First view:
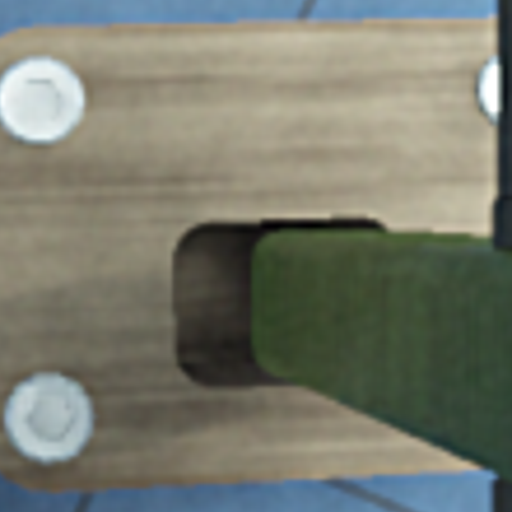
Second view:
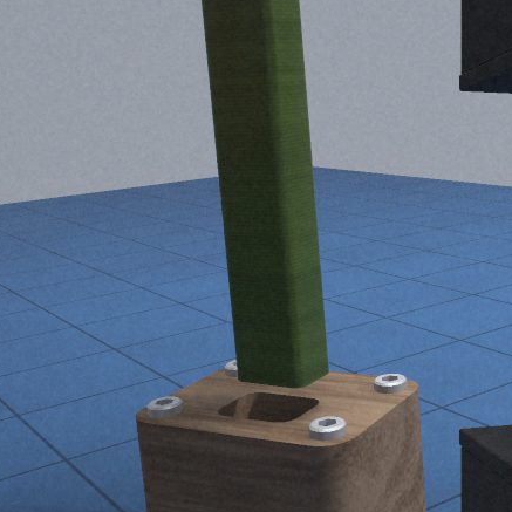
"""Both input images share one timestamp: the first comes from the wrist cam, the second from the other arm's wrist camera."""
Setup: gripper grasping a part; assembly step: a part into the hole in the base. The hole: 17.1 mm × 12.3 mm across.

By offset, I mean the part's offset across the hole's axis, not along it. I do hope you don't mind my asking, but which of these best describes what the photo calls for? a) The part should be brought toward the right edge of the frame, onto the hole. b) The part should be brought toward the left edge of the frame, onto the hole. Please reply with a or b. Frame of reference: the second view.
b
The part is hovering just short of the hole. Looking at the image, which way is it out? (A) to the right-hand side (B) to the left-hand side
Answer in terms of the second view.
A
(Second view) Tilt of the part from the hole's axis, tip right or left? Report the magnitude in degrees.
0°
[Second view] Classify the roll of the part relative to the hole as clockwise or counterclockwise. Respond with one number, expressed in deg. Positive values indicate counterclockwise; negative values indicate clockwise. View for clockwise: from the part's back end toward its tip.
-2
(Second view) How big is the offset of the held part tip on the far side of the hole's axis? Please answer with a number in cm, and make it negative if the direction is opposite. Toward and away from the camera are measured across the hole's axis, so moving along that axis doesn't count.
-0.23
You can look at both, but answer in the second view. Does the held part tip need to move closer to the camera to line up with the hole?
no
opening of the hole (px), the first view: [288, 302]
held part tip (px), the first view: [356, 302]
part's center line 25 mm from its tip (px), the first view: [418, 316]
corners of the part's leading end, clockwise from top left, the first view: [252, 231], [458, 231], [458, 372], [252, 374]
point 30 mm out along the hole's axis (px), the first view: [353, 319]
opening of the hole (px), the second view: [268, 406]
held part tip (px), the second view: [283, 375]
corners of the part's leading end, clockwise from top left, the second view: [233, 380], [268, 363], [333, 370], [301, 389]
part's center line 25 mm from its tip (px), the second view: [272, 242]
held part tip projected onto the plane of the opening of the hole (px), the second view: [286, 408]
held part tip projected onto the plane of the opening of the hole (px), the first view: [342, 299]
